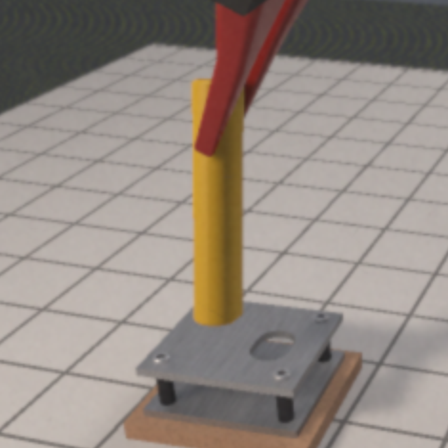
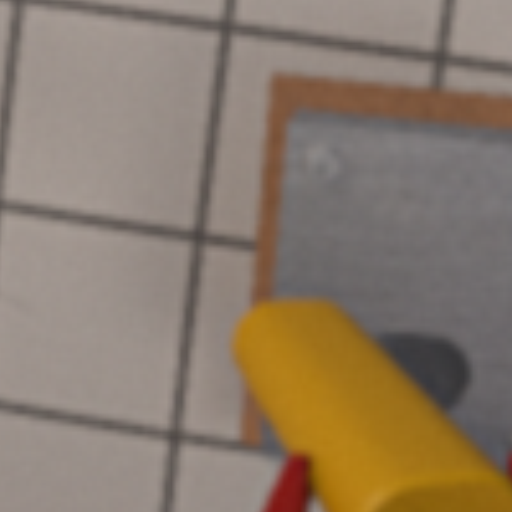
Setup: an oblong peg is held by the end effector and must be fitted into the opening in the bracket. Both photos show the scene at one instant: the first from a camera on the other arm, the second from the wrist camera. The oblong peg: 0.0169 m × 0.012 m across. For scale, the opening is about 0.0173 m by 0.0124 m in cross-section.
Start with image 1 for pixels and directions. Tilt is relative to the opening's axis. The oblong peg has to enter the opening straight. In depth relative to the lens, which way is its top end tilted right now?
Away from the lens
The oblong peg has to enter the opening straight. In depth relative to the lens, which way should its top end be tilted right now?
Toward the lens
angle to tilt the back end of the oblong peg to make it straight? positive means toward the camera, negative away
+14°
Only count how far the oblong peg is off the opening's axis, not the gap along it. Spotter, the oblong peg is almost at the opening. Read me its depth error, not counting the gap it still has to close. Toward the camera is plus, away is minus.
+10.9 mm
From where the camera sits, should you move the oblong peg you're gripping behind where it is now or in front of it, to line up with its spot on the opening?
Behind
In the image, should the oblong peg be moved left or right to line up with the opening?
Right
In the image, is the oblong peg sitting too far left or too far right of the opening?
Left
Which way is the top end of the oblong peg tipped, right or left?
It's tipped right.
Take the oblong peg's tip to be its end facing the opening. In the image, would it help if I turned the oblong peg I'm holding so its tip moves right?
Yes
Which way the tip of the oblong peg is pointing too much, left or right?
It points too much to the left.
